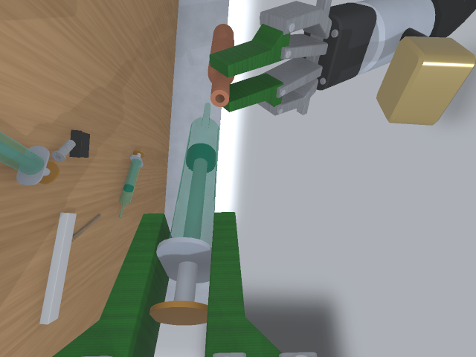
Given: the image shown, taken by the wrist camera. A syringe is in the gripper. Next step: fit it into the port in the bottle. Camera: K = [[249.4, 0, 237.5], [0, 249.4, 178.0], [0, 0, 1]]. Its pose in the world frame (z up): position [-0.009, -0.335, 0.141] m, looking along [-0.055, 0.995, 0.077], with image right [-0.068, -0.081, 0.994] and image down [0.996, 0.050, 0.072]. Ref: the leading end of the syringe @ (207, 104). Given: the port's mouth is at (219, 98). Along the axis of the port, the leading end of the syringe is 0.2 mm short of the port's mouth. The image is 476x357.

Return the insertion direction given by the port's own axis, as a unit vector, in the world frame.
[-0.76, 0.65, -0.02]
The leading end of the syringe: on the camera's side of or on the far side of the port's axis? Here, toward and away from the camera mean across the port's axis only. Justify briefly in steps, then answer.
Leading end at (207, 104), port at (219, 98)
Gap along the axis ≈ 0.2 mm
Pushed straight in, it lands at (207, 104)
Its miss has a component of 7.6 px away from the camera
Scale that way ≈ 1.53 px/mm
Offset = 7.6 / 1.53 = 5.0 mm
Answer: Far side
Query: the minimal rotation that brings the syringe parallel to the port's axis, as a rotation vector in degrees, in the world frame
[0, 0, 0]
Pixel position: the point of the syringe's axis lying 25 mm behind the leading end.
(204, 129)
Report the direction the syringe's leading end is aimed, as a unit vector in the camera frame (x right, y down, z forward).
[-0.02, -0.73, 0.69]
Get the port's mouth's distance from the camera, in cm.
15.4 cm
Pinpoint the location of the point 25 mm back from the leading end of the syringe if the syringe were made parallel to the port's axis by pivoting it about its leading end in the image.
(204, 129)
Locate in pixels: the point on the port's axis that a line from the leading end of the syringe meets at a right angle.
(219, 98)
